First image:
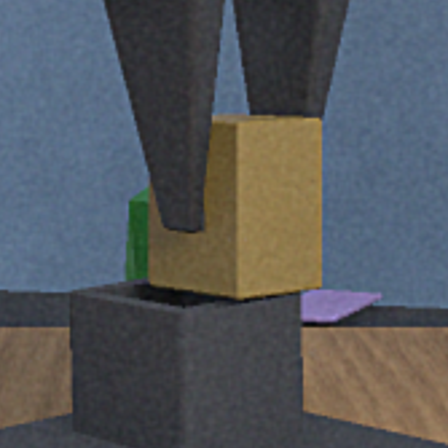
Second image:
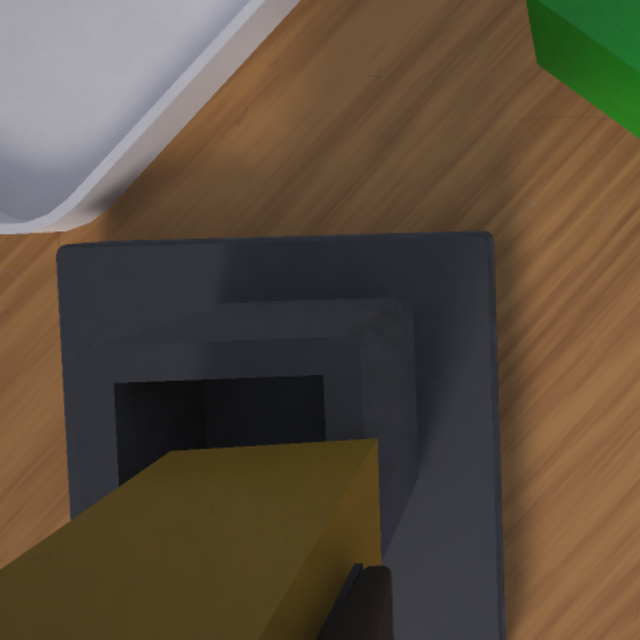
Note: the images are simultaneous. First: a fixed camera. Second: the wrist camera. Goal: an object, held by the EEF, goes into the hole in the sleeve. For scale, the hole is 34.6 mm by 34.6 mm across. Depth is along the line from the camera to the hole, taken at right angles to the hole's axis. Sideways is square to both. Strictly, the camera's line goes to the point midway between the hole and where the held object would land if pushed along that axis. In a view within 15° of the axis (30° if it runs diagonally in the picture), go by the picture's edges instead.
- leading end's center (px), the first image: (234, 287)
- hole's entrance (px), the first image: (183, 291)
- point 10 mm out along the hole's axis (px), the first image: (182, 256)
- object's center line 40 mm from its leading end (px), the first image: (234, 145)
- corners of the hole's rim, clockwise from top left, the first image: (95, 291), (183, 276), (272, 291), (184, 308)
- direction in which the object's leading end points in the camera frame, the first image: [0.01, 1.00, 0.02]
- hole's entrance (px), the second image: (223, 479)
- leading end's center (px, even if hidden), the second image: (280, 540)
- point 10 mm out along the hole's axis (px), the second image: (186, 512)
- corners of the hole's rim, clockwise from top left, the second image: (113, 382), (323, 374), (331, 573), (124, 584)
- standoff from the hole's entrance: 1 mm
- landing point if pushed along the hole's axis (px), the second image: (283, 536)
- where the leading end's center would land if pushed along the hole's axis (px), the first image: (235, 292)

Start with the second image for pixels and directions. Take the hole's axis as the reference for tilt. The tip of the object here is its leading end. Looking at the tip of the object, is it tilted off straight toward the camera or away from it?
Away

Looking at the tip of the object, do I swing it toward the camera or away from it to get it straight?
Toward

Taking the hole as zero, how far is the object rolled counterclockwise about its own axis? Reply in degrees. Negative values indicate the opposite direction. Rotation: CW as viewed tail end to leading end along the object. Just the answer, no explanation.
0

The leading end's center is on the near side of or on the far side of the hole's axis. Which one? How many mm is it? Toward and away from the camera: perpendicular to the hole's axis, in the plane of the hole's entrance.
far side, 1 mm

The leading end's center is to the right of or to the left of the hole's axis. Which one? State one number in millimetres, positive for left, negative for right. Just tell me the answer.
-14

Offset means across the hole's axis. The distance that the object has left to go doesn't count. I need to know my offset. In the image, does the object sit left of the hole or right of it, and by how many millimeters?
Right of it, 14 mm

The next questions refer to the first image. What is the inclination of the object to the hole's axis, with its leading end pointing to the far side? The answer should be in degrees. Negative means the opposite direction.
-3
